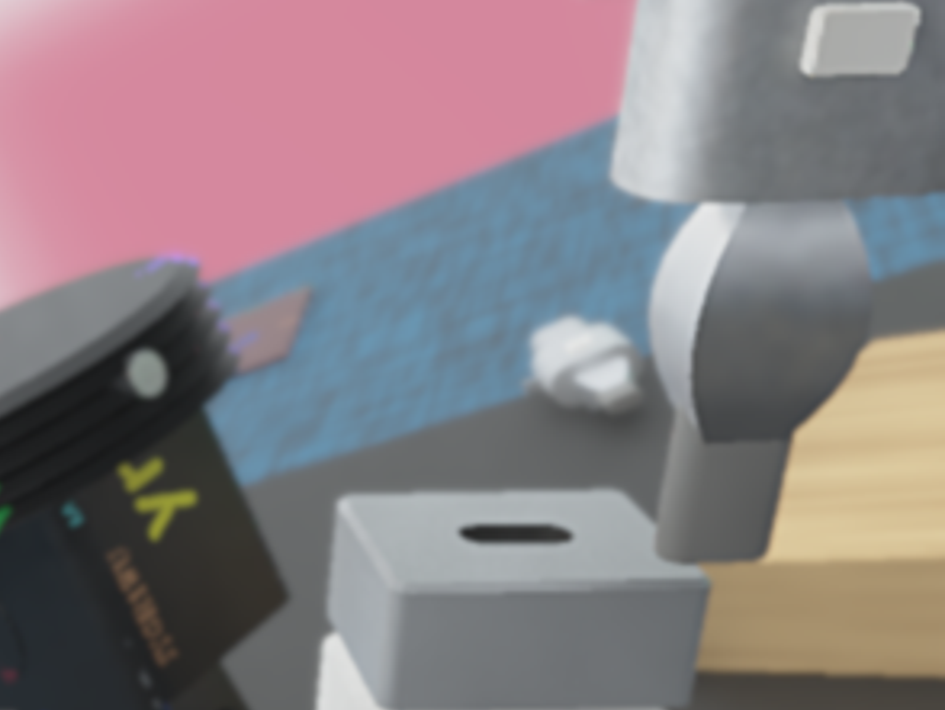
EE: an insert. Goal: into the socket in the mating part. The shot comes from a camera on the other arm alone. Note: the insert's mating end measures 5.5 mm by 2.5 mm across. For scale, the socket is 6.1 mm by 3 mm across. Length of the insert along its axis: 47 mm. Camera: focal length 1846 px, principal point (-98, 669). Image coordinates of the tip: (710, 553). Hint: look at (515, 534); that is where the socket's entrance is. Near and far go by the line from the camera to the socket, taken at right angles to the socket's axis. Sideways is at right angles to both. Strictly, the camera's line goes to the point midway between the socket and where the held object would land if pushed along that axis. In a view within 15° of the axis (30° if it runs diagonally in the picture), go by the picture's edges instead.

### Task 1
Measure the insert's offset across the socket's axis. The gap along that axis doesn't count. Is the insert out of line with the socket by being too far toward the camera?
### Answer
Yes
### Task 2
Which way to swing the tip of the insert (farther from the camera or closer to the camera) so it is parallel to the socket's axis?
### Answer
Closer
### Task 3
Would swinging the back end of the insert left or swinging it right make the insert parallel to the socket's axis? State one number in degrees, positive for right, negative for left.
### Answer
0
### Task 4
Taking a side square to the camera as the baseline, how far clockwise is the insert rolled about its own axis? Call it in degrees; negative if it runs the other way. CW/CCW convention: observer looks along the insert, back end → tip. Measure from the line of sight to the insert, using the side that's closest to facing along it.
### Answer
-26
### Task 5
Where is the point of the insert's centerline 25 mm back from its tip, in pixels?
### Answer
(815, 21)
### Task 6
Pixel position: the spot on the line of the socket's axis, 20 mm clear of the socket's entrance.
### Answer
(570, 148)
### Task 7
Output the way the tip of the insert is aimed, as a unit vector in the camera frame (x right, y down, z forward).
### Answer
[0.04, 0.87, 0.50]
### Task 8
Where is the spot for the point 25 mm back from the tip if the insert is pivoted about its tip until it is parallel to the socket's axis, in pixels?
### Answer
(813, 14)
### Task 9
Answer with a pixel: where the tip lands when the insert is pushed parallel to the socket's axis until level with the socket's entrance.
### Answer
(703, 587)
